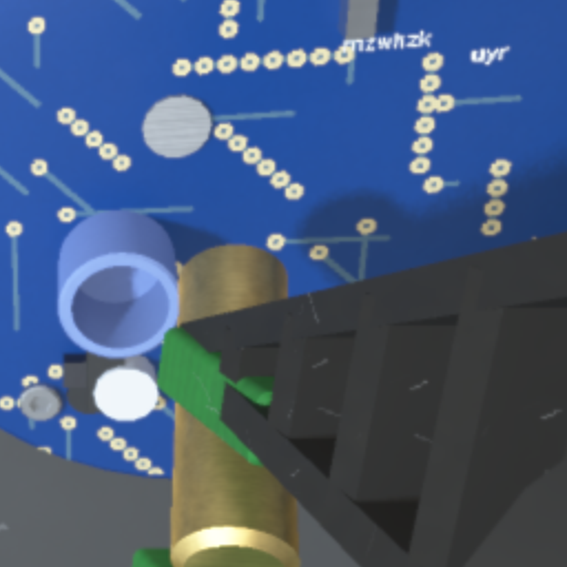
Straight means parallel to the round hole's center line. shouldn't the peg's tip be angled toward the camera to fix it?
no
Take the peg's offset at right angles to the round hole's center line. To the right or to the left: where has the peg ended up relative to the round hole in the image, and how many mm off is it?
To the right, 12 mm
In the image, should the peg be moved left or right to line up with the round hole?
Left
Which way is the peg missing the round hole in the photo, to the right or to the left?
It's missing it to the right.
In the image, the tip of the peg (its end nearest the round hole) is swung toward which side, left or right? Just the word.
right
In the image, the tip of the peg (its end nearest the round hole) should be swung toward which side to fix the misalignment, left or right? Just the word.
left
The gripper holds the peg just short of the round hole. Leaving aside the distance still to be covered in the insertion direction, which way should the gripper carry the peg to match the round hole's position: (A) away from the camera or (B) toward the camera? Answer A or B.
A
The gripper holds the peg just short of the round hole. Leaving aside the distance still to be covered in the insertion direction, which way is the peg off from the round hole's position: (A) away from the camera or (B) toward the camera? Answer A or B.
B
